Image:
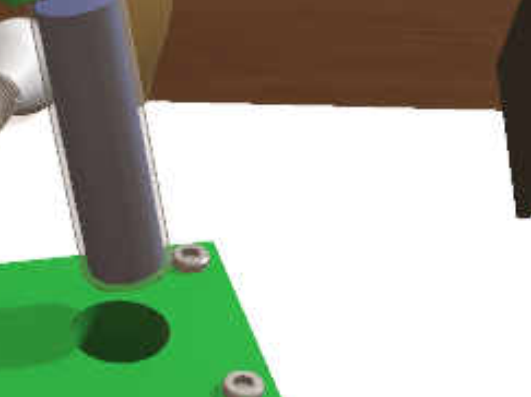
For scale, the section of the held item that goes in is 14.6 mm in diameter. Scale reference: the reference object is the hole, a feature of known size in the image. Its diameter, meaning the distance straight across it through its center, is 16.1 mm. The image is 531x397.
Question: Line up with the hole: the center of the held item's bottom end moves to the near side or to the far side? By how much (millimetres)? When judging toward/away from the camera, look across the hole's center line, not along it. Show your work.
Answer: Leading end at [128, 270], hole at [120, 331]
Gap along the axis ≈ 9.3 mm
Pushed straight in, it lands at [127, 316]
Its miss has a component of 14.2 px to the far side
Scale that way ≈ 3.86 px/mm
Offset = 14.2 / 3.86 = 3.7 mm
Answer: 3.7 mm to the near side
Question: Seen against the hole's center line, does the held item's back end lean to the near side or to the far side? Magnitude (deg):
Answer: 7° to the far side
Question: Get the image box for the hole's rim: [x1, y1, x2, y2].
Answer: [70, 300, 169, 363]
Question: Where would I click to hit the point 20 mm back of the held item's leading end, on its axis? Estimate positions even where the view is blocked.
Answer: [106, 160]
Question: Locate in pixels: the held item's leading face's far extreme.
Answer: [129, 250]
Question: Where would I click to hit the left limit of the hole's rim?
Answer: [70, 329]
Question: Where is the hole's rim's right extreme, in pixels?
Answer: [170, 332]
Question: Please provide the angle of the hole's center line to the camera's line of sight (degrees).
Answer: 51
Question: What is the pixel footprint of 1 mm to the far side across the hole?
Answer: 3.9
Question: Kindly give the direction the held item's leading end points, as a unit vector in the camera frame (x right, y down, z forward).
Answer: [0.17, 0.90, 0.40]
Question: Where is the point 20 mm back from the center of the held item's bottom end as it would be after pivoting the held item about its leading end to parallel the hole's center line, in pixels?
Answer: [131, 166]
